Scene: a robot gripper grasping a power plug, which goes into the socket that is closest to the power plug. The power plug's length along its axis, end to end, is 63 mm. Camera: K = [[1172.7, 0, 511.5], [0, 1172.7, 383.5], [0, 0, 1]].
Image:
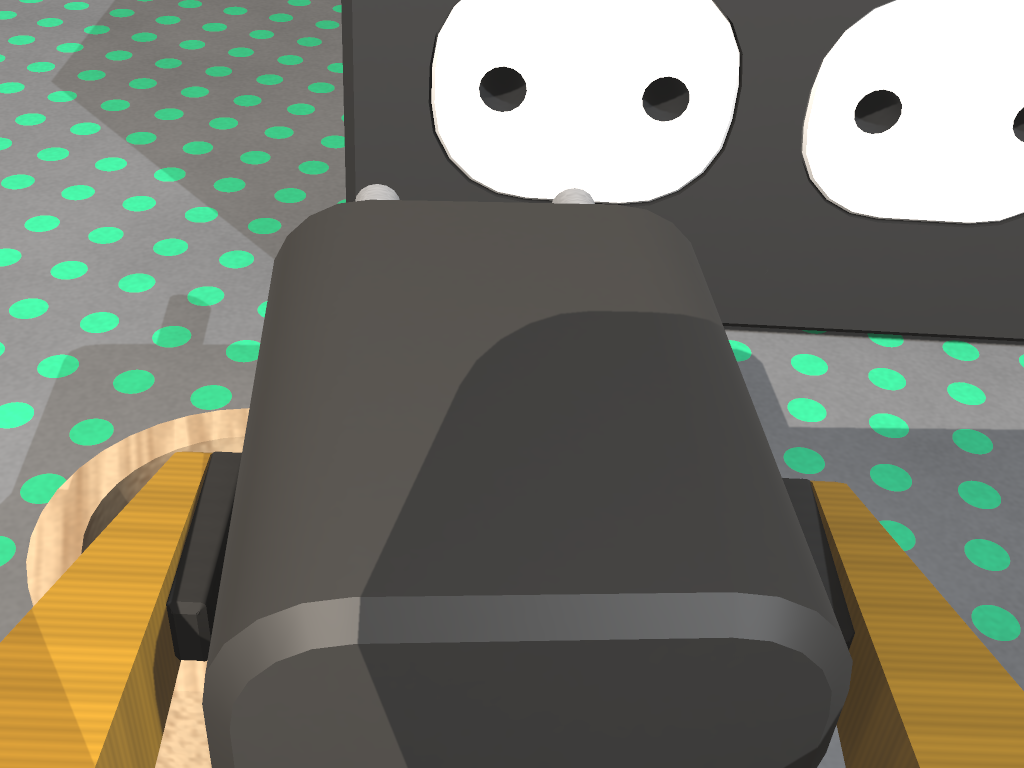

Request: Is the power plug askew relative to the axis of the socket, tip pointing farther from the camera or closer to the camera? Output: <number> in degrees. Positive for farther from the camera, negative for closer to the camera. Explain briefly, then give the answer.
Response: If it were straight, the power plug would be seen about 28° from end-on
It's seen about 29° from end-on
Its back end leans 29 - 28 = 1° farther from the camera, so its tip points closer to the camera
Answer: -1

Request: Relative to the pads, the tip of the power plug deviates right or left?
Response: left

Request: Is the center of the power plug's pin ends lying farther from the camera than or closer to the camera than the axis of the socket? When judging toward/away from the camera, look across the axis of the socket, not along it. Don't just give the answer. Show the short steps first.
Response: Tip at (475, 203), socket at (584, 94)
Gap along the axis ≈ 26.9 mm
Pushed straight in, it lands at (481, 92)
Its miss has a component of 6.7 px closer to the camera
Scale that way ≈ 8.16 px/mm
Offset = 6.7 / 8.16 = 0.8 mm
Answer: closer

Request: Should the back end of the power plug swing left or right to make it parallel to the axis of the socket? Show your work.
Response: Tip at (475, 203)
50 mm back along its center line: (515, 580)
If it were straight, that would be at (456, 581)
The difference has a component of 57.9 px right
At about 15.68 px/mm, that's 57.9 / 15.68 = 3.7 mm
Its back end leans asin(3.7 / 50) = 4° that way, so its tip points left
Answer: left

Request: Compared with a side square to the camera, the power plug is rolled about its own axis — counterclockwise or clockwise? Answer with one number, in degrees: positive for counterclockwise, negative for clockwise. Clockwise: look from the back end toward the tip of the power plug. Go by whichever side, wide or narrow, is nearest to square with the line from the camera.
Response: -8

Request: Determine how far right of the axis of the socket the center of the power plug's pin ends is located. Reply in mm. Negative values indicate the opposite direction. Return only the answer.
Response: -12.0

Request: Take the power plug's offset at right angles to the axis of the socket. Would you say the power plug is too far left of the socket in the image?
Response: Yes

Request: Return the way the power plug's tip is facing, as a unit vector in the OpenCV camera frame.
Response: [-0.07, -0.60, 0.79]

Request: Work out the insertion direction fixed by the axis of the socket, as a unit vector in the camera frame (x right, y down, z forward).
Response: [0.00, -0.60, 0.80]
